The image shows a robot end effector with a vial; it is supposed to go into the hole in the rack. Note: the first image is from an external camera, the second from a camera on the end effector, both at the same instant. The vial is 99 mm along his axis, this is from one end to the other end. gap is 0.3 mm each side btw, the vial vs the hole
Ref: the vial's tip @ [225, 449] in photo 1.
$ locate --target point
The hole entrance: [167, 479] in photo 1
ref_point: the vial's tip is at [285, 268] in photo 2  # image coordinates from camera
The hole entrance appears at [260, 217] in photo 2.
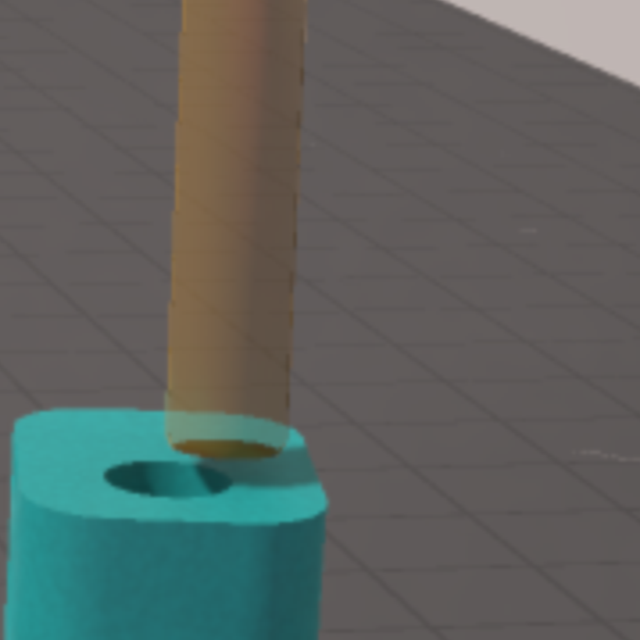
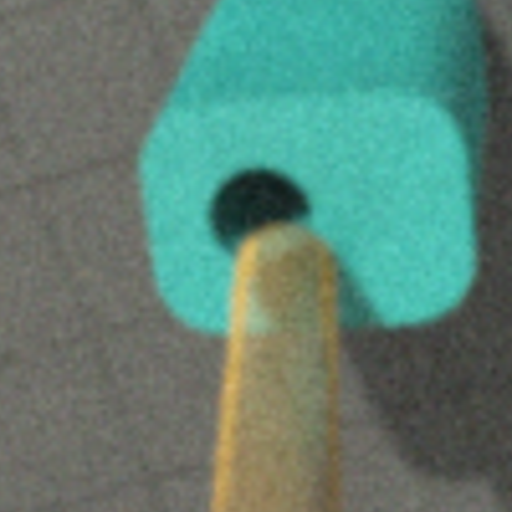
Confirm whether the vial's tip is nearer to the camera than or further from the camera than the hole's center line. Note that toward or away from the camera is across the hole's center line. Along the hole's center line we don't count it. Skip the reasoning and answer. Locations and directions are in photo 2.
Further
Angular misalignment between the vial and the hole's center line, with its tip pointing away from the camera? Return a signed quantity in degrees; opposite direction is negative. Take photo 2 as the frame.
2.2
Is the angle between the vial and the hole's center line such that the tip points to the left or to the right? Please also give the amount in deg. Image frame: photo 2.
4.8° left
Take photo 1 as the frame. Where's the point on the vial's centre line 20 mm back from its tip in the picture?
[236, 187]
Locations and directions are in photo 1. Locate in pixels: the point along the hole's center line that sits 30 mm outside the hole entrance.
[187, 87]
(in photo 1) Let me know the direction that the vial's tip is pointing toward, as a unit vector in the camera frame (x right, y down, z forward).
[-0.02, 0.99, 0.13]
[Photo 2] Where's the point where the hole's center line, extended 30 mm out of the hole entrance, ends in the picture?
[217, 346]
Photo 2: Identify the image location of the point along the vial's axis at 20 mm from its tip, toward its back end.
[282, 352]
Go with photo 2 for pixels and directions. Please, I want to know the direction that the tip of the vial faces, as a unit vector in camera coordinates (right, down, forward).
[0.00, -0.34, 0.94]
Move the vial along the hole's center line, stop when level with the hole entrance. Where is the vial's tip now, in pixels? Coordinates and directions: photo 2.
[288, 260]
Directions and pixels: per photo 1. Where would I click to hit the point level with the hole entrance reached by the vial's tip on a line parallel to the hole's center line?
[224, 473]
